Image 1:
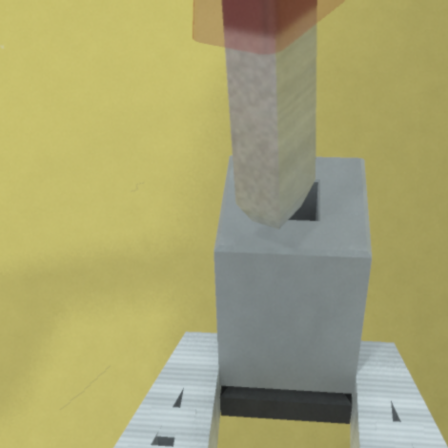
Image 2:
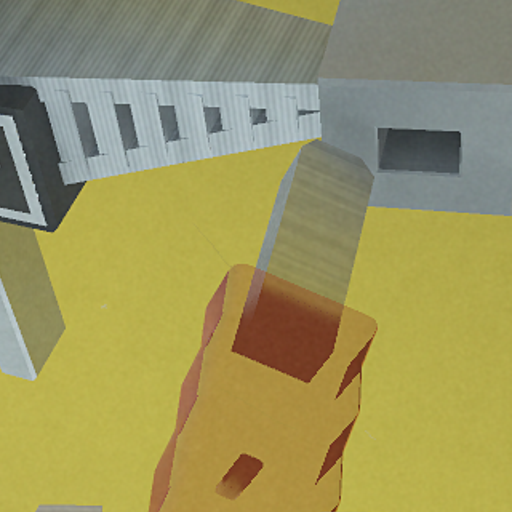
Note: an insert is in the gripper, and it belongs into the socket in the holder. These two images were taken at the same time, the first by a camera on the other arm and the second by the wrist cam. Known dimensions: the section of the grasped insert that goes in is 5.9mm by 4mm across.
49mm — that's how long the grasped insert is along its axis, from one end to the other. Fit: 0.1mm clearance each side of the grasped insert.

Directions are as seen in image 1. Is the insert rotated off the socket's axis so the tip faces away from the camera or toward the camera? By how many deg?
toward, 0.9 deg
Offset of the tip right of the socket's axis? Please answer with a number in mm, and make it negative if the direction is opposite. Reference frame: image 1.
-1.5
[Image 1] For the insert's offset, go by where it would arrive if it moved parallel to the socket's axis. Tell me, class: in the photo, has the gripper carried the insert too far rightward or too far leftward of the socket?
It has carried it too far leftward.
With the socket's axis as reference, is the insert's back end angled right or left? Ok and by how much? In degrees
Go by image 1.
left, 2.6 deg
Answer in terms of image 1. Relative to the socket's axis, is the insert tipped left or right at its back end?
left
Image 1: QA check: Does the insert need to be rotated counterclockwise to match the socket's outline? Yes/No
Yes
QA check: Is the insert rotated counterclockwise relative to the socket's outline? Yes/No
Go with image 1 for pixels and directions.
No
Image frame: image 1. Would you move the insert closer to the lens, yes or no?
No
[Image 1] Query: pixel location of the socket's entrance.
(294, 198)
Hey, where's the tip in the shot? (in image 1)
(276, 213)
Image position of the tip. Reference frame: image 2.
(332, 159)
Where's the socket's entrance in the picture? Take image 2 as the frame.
(418, 152)
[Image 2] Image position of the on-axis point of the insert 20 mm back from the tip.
(279, 357)
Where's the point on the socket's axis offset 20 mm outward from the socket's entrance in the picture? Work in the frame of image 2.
(372, 356)
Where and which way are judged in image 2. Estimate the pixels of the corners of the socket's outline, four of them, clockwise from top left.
(377, 129), (460, 133), (458, 175), (378, 170)
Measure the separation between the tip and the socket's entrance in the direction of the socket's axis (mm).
2.7 mm
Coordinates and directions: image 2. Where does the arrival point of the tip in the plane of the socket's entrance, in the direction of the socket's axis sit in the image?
(338, 134)
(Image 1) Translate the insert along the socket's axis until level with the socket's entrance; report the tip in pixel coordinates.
(276, 239)
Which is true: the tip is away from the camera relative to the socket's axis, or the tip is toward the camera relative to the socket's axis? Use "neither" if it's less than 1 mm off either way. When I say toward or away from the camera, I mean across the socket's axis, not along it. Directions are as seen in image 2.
neither
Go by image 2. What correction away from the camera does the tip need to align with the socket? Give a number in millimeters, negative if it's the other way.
0.2
